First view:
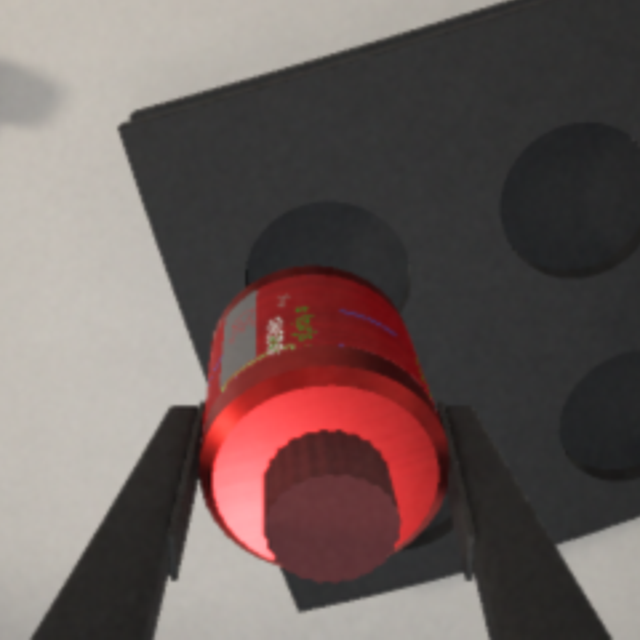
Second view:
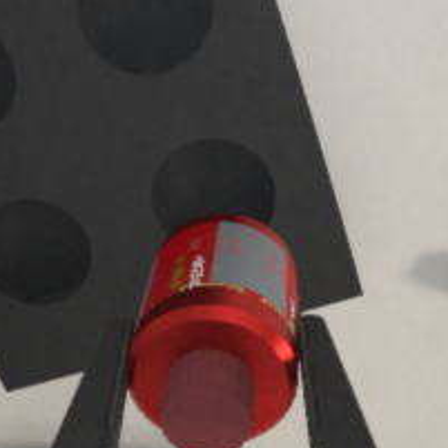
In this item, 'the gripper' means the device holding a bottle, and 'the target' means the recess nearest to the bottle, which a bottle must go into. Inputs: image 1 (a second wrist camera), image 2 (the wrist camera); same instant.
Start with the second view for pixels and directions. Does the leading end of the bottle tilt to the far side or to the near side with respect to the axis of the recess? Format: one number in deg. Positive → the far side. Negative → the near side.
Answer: 0
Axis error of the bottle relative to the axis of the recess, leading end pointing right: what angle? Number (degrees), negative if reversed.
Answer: 3
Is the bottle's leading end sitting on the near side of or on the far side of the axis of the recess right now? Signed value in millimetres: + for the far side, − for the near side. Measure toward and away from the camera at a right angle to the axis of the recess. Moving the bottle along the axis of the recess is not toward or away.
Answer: 2
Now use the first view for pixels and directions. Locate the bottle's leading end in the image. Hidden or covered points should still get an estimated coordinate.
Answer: (310, 352)
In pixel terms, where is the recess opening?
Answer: (328, 279)
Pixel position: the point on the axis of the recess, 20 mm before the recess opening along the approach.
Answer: (329, 314)
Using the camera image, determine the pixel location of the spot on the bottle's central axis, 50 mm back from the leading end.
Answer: (329, 503)
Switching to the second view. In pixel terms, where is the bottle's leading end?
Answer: (224, 274)
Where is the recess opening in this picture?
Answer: (213, 197)
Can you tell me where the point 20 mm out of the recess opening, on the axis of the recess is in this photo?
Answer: (212, 228)
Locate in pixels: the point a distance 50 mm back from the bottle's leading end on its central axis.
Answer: (208, 401)
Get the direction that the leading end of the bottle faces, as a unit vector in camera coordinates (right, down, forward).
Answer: [0.04, -0.49, 0.87]
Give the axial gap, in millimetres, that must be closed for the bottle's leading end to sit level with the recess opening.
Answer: 42 mm
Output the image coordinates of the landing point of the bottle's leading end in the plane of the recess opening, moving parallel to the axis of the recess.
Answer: (225, 203)
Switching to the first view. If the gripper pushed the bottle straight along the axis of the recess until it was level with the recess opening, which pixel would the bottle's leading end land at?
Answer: (312, 271)
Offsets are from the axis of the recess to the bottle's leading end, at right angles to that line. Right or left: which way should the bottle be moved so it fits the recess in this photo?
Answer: right
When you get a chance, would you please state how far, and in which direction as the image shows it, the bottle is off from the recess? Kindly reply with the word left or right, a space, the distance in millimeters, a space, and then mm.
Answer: left 3 mm
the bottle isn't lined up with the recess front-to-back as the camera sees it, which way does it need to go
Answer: back, away from the camera
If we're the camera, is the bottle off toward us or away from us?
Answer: toward us
